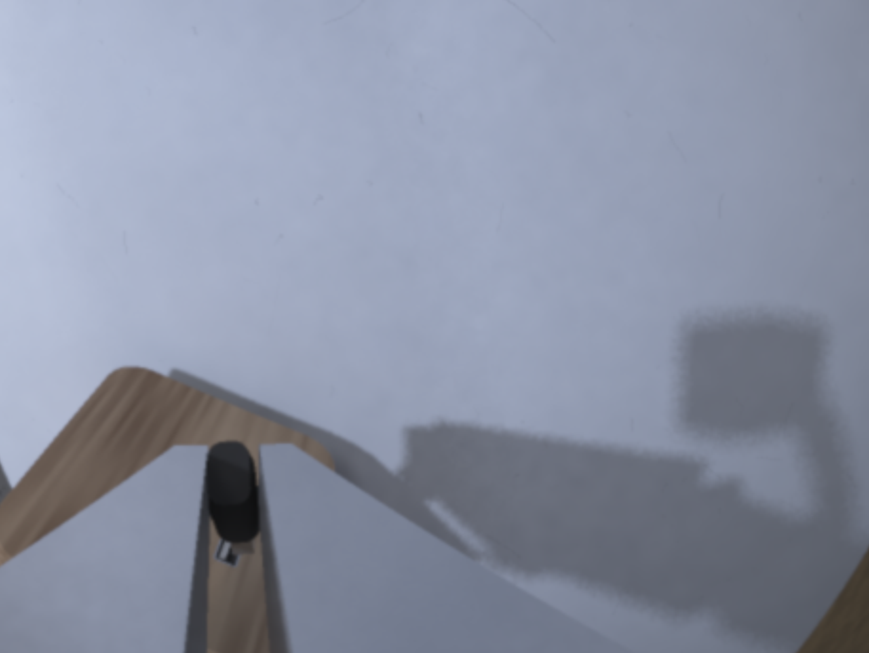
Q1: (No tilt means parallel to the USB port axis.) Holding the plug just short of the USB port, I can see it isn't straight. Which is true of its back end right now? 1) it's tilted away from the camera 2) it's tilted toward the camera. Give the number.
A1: 2
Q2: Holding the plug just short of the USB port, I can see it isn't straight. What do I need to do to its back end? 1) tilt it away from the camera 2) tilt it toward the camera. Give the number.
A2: 1
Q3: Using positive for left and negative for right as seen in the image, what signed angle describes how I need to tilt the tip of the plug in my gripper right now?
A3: 13°
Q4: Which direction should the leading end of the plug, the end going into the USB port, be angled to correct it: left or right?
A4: left
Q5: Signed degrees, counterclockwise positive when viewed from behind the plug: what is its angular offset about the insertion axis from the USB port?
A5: +19
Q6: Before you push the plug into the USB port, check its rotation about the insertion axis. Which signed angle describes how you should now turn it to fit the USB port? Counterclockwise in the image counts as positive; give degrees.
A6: -19°
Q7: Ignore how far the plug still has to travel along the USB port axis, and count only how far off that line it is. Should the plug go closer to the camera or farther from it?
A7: Farther
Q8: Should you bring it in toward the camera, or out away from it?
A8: Out away from it
